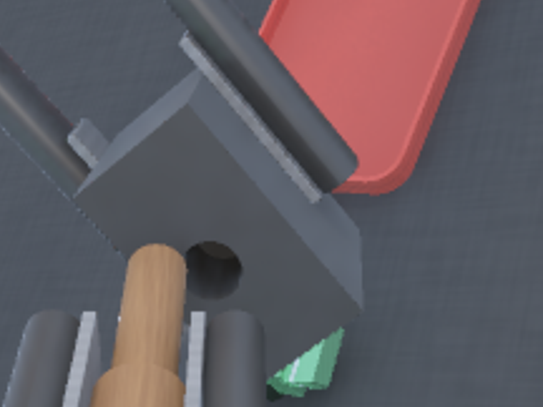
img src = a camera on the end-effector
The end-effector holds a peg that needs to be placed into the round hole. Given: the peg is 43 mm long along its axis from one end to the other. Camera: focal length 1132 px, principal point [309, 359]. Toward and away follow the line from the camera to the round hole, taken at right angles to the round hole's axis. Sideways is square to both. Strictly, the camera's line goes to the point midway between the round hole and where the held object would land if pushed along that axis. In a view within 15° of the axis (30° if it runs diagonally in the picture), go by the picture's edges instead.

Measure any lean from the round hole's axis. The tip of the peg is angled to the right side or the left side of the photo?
It is angled to the left side.
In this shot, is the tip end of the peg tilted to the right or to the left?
It's tilted to the left.
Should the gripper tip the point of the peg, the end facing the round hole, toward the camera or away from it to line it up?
Away from it
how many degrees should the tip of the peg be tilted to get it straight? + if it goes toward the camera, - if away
-8°
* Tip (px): [157, 269]
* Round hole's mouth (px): [210, 271]
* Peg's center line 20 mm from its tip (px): [148, 344]
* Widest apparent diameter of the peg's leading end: 59 px
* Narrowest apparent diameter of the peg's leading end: 50 px
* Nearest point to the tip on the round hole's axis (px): [210, 273]
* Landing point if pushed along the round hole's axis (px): [158, 267]
